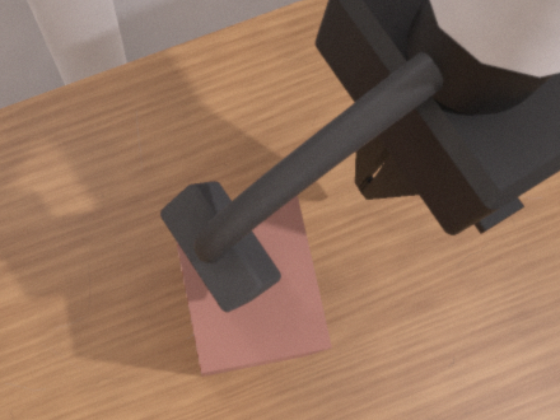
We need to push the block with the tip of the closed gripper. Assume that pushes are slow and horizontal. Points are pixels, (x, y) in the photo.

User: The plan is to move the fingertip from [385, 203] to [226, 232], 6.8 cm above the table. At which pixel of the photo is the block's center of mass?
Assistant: [244, 293]

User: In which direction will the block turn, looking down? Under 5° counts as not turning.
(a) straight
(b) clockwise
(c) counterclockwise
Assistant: c
